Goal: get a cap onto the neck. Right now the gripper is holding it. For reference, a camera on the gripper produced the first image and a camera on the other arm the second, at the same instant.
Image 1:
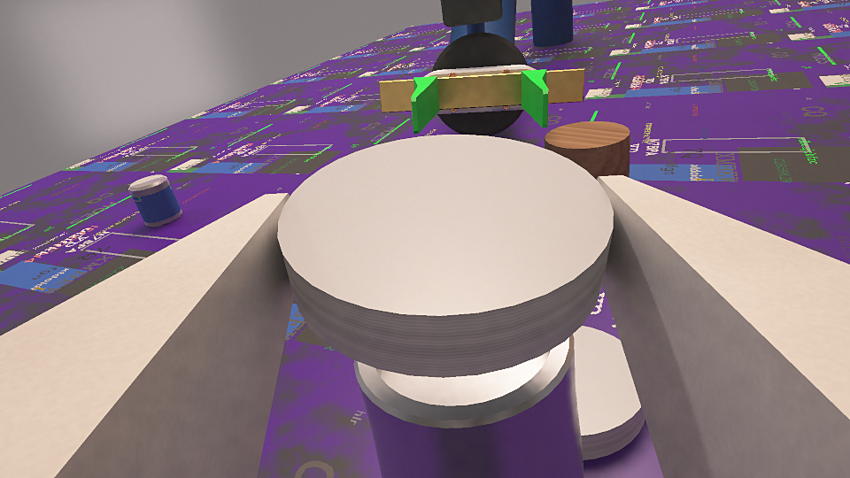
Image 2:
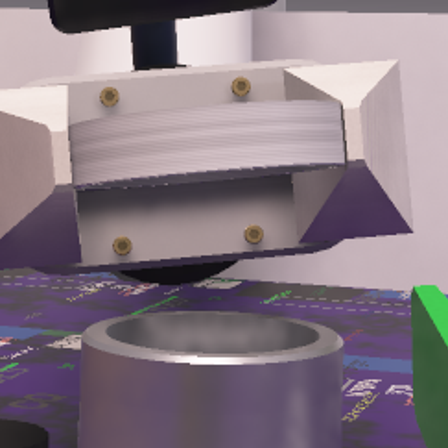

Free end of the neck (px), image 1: (460, 336)
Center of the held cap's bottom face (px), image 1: (444, 258)
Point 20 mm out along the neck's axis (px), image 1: (448, 264)
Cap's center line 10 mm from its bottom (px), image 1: (442, 212)
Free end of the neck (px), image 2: (212, 332)
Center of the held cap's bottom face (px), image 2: (209, 177)
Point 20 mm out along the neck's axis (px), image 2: (215, 230)
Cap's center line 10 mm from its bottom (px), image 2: (204, 127)
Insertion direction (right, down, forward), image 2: [-0.03, 0.99, 0.10]
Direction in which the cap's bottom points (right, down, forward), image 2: [0.09, 1.00, 0.00]
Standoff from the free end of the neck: 29.3 mm
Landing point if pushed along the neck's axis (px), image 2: (205, 320)
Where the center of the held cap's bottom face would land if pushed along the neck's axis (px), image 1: (464, 375)
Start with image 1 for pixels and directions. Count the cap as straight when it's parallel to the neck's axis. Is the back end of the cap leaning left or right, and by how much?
Right, 5.4°
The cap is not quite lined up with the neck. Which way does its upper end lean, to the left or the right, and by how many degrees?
To the right, 5.4°
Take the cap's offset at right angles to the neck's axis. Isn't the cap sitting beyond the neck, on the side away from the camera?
No
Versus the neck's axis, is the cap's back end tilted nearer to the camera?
Yes
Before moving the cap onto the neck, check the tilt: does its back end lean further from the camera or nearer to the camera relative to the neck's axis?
Nearer
